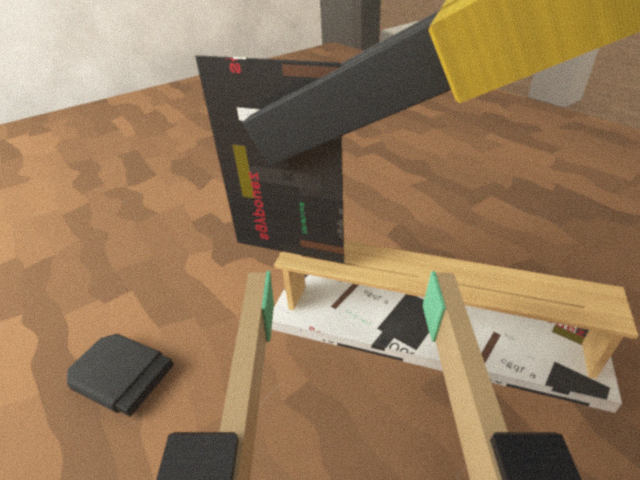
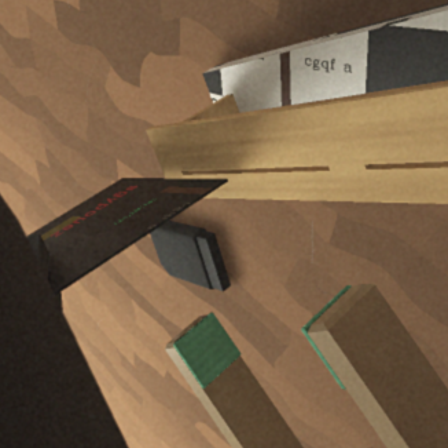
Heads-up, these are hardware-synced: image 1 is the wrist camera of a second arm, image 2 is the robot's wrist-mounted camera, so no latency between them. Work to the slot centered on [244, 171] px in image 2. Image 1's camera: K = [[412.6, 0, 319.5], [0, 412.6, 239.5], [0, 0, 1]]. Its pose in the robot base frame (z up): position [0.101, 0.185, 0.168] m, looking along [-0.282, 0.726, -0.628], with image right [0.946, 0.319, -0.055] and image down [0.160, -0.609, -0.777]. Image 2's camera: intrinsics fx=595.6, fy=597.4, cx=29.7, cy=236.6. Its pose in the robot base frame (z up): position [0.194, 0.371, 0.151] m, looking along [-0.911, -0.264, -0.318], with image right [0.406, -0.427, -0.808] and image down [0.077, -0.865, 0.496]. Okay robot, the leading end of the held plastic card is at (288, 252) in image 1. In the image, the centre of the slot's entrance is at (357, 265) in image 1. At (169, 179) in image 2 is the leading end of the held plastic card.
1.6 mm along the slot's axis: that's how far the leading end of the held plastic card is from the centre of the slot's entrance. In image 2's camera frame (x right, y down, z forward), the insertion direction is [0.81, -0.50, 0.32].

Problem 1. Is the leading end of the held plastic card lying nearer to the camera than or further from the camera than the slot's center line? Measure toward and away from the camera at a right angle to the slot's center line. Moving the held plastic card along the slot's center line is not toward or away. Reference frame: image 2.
further

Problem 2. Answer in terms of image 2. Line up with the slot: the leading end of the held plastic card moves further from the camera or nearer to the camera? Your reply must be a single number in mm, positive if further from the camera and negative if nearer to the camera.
-31.2

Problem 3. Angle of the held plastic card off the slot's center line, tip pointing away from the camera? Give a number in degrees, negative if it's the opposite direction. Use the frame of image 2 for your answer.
0

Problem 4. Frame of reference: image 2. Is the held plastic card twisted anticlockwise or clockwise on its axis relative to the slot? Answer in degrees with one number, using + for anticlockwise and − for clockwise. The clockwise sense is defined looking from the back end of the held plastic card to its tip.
-1
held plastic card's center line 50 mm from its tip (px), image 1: (276, 155)
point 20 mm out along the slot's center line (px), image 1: (357, 230)
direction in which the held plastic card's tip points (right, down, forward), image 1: [0.05, 0.78, 0.62]
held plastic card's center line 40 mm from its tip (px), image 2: (73, 239)
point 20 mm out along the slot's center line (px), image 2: (192, 205)
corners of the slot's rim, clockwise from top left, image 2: (183, 171), (324, 165), (326, 170), (184, 174)
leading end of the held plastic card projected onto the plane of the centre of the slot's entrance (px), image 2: (172, 176)
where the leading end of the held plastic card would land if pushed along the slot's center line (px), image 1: (289, 255)
